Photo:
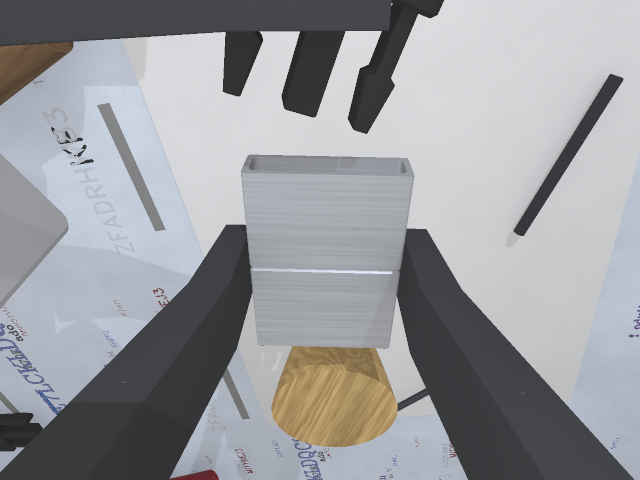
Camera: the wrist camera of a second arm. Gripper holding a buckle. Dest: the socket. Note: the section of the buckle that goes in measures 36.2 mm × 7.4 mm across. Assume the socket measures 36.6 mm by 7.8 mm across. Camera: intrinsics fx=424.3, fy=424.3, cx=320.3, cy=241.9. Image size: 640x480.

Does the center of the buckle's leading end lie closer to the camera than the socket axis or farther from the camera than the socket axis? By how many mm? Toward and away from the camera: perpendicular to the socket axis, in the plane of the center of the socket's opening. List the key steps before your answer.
Leading end at [297, 108], socket at [327, 164]
Gap along the axis ≈ 13.2 mm
Pushed straight in, it lands at [298, 164]
Its miss has a component of 0.4 px farther from the camera
Scale that way ≈ 1.69 px/mm
Offset = 0.4 / 1.69 = 0.2 mm
Answer: 0.2 mm farther
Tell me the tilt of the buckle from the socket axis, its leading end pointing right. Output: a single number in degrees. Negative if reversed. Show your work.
Leading end at [297, 108]
10 mm back along its center line: [312, 62]
If it were straight, that would be at [296, 59]
The difference has a component of 15.3 px right
At about 4.83 px/mm, that's 15.3 / 4.83 = 3.2 mm
Its back end leans asin(3.2 / 10) = 19° that way, so its leading end points left
Answer: -19
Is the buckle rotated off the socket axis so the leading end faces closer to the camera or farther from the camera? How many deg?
1° farther
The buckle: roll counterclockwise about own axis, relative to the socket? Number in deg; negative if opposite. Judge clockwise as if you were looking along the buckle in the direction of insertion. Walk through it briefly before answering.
Across its leading end, its midline runs from [223, 86] to [364, 127]
Matched to the socket, that would run from [224, 82] to [366, 132]
So it's rolled about 10° counterclockwise
Answer: 10
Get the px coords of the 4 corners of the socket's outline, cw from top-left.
[253, 156], [402, 160], [407, 173], [247, 170]
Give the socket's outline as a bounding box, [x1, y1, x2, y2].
[247, 156, 407, 173]
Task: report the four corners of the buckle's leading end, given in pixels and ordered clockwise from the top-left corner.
[223, 80], [360, 121], [368, 134], [222, 92]
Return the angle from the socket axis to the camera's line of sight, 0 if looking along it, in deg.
67
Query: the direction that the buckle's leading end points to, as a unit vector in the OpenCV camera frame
[-0.33, 0.77, 0.54]
